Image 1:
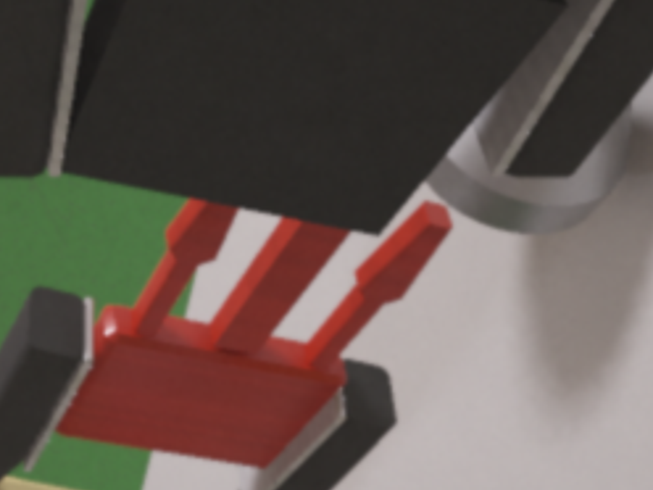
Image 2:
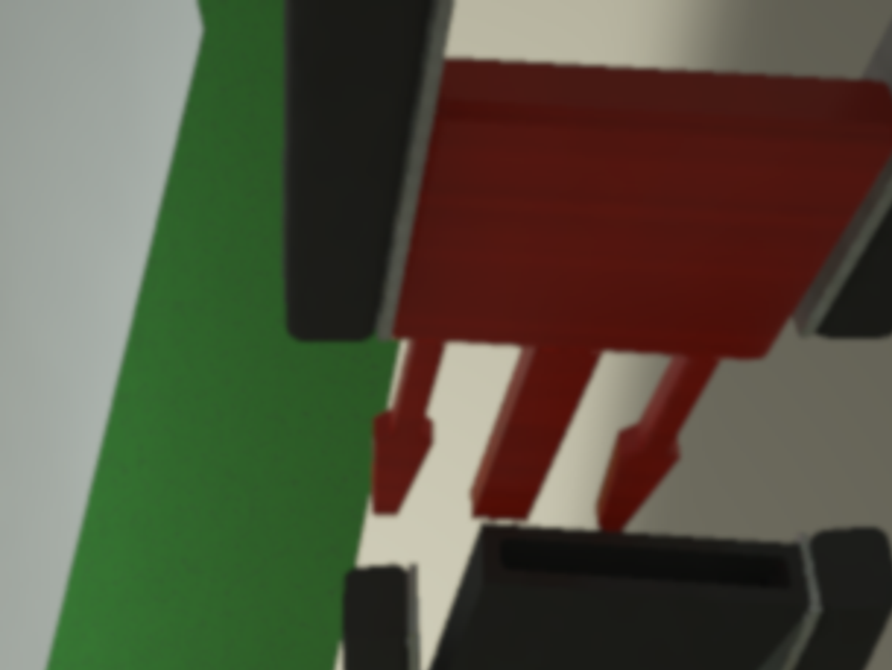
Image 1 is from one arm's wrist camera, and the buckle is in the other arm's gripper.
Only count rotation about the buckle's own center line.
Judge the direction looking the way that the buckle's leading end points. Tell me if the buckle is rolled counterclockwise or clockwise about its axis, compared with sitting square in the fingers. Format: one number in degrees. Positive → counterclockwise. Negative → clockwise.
-4.1

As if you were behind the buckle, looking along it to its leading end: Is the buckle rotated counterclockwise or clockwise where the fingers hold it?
Clockwise

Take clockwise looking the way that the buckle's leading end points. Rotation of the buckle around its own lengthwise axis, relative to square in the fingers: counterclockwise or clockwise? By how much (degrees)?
4.1 degrees clockwise

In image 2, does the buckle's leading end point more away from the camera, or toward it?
Away

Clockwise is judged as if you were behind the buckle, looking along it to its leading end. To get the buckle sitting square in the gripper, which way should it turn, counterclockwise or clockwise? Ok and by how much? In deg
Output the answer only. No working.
4.1 degrees counterclockwise
